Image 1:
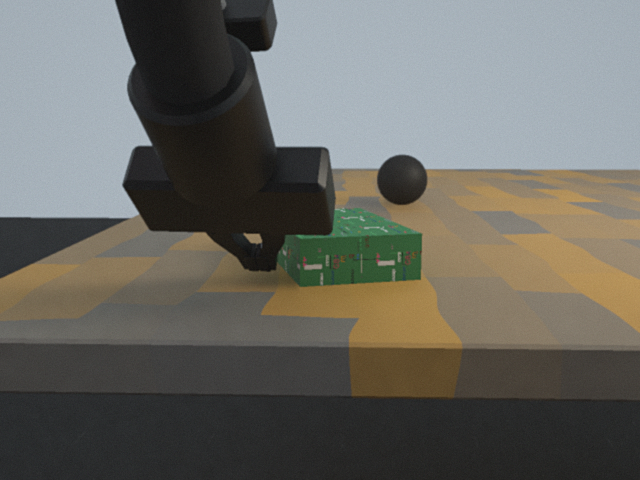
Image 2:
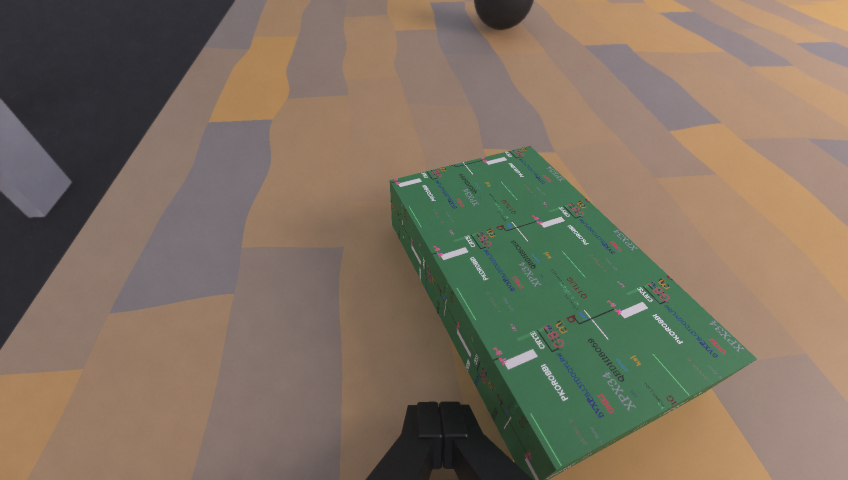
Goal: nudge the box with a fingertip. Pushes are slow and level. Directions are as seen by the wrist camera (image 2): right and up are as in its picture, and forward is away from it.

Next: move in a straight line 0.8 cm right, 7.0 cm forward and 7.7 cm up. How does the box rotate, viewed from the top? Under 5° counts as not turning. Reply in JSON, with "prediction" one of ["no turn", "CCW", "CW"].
{"prediction": "CW"}
